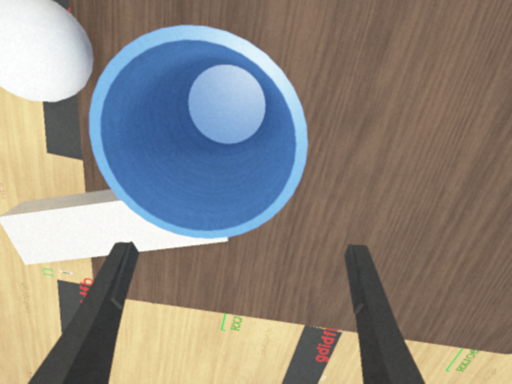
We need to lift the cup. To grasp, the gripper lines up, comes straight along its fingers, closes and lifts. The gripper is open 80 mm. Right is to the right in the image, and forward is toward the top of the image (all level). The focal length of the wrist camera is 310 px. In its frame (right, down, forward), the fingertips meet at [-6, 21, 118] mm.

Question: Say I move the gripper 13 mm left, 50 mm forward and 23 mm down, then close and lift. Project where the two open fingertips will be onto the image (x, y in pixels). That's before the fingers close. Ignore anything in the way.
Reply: [104, 102] and [313, 102]

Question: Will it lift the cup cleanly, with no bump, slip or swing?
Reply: Yes.
